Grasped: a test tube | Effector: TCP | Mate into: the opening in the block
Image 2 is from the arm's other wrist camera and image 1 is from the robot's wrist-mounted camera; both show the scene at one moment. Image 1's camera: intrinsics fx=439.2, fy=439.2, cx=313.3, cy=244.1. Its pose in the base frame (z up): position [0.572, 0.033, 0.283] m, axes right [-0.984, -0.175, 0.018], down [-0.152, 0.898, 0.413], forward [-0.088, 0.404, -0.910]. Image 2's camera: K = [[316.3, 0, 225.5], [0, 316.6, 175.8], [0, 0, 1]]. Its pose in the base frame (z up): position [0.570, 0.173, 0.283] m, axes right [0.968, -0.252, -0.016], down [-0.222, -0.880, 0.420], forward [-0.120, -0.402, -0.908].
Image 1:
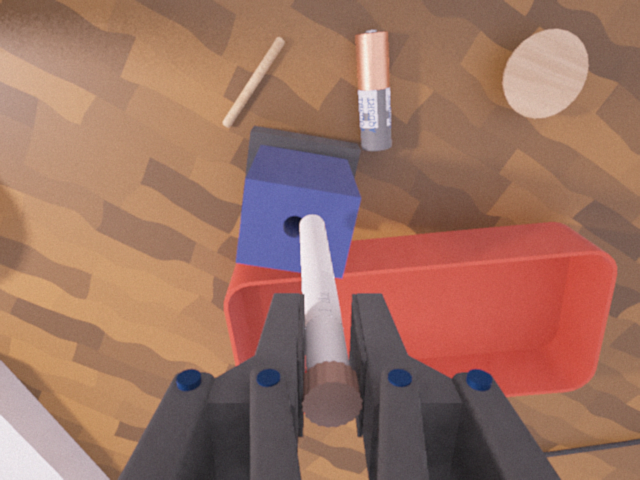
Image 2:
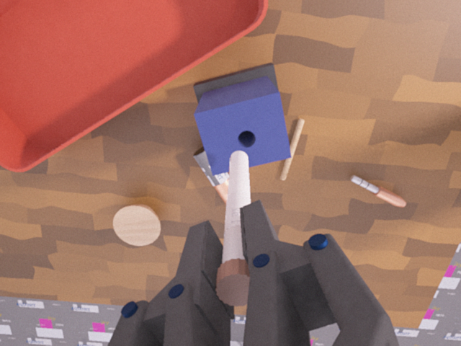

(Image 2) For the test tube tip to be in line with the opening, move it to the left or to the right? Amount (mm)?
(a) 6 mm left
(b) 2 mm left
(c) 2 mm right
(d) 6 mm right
d

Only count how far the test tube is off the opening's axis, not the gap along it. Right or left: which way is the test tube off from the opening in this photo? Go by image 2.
It's off to the left.

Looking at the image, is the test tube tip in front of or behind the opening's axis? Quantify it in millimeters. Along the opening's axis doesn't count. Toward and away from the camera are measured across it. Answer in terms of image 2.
8 mm behind

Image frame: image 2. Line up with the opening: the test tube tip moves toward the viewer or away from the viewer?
toward

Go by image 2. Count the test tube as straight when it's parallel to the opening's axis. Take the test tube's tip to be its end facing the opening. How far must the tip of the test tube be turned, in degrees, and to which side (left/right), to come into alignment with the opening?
2 degrees, left

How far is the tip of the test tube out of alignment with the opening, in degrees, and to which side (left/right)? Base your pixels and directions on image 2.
2 degrees, right
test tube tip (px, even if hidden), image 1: [312, 225]
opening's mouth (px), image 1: [294, 226]
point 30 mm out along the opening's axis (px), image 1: [293, 254]
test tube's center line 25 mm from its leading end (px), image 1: [314, 249]
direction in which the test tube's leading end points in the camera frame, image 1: [-0.05, -0.41, 0.91]
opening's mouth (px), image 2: [246, 139]
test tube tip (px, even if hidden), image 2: [239, 158]
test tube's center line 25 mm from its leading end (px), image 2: [238, 176]
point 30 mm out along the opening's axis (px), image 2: [249, 156]
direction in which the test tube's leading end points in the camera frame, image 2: [0.04, -0.43, 0.90]
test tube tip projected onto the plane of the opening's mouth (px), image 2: [238, 151]
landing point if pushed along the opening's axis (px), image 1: [311, 215]
